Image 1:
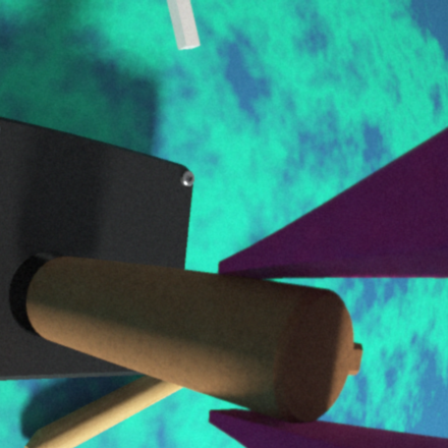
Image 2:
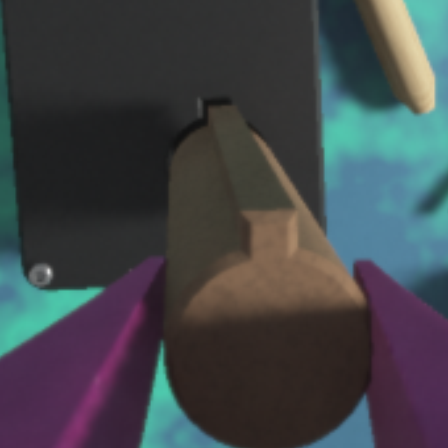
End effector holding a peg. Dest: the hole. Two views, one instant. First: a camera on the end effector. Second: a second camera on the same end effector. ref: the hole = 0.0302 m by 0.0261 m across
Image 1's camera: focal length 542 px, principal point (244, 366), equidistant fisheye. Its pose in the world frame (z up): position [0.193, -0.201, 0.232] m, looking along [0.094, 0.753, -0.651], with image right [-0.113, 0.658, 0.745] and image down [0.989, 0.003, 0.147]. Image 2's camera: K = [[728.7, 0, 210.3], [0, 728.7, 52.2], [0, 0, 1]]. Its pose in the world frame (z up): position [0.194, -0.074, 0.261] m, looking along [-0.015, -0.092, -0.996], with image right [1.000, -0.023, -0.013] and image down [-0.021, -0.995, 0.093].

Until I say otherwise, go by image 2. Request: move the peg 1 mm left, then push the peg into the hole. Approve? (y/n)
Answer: No. Swing the peg's back end 3° left, pivoting on its tip. Then make that move, and slide it straight in.
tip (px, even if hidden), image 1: (62, 299)
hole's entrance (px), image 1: (47, 293)
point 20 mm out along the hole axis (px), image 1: (79, 296)
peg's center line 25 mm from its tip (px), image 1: (109, 309)
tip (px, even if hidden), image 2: (222, 175)
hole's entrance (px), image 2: (217, 165)
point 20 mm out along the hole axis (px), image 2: (217, 187)
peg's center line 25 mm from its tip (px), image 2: (230, 203)
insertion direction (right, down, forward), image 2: [0.01, -0.09, 1.00]
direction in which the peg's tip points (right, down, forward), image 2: [-0.05, -0.07, 1.00]
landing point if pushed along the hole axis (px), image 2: (222, 165)
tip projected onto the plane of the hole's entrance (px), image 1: (47, 297)
